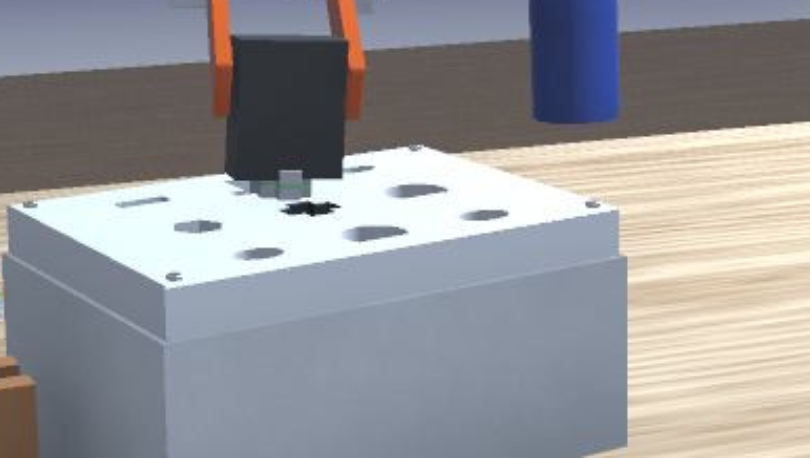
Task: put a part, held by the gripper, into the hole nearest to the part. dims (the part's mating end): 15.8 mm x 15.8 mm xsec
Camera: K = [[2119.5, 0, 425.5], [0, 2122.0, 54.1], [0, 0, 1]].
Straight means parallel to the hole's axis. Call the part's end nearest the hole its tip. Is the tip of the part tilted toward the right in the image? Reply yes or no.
no
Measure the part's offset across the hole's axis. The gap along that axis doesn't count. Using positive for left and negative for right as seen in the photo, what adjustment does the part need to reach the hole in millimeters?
-7.9 mm
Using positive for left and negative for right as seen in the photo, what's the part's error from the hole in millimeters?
+7.9 mm
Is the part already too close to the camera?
No
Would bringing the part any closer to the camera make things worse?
No
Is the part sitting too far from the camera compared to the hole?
Yes
